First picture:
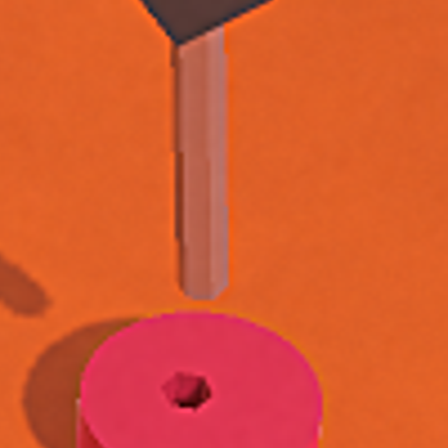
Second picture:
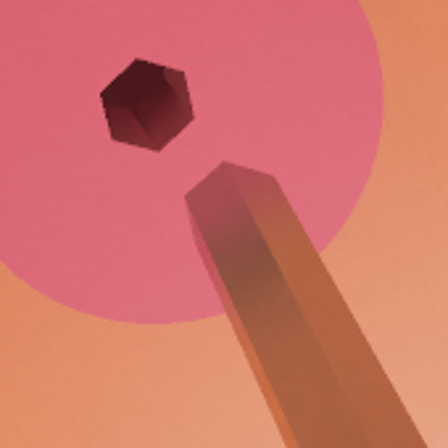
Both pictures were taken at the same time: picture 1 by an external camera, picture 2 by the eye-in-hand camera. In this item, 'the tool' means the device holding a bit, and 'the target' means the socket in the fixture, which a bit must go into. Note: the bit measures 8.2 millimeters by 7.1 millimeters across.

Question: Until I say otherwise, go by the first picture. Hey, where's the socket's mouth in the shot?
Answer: (187, 390)
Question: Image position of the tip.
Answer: (202, 286)
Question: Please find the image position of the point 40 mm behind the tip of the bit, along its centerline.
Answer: (198, 89)
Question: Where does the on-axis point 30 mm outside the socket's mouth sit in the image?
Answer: (202, 252)
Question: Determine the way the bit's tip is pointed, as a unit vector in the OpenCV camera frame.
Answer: [-0.02, 0.83, 0.55]
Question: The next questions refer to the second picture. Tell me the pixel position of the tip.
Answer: (233, 207)
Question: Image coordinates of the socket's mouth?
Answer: (148, 106)
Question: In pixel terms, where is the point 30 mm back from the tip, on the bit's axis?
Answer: (325, 390)
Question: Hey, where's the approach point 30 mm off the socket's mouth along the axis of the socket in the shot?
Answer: (253, 256)
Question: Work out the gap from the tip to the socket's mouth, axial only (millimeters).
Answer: 22.4 mm
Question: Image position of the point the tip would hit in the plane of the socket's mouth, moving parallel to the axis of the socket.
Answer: (156, 100)
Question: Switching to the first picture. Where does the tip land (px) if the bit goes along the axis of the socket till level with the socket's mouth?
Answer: (191, 388)
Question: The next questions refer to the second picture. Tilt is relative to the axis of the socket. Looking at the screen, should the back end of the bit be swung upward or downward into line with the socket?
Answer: downward
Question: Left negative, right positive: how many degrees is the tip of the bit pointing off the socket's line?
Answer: 5.2°
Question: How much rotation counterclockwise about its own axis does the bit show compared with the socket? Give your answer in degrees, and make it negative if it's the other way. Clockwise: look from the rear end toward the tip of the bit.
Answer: 0.0
